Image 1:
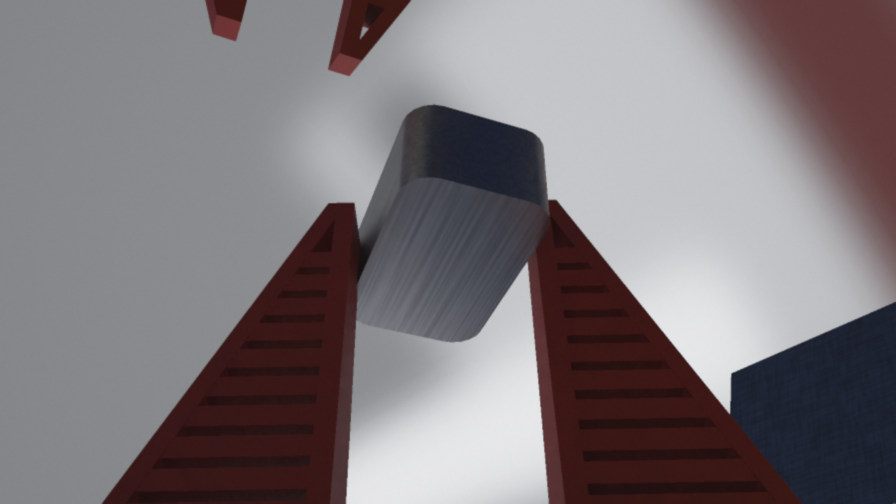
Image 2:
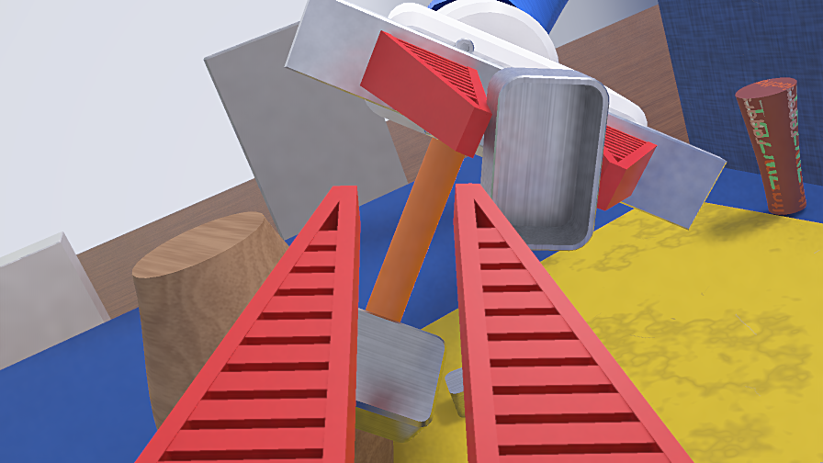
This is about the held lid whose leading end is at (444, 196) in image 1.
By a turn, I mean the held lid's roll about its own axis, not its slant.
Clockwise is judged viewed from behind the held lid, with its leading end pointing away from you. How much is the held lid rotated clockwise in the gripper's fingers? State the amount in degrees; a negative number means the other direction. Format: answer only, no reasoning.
19.8
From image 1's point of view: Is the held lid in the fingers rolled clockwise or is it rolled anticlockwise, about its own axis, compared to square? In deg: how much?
19.8° clockwise
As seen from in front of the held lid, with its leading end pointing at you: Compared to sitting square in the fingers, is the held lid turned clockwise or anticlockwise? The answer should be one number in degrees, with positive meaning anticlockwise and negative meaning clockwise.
19.8
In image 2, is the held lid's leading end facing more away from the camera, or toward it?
toward
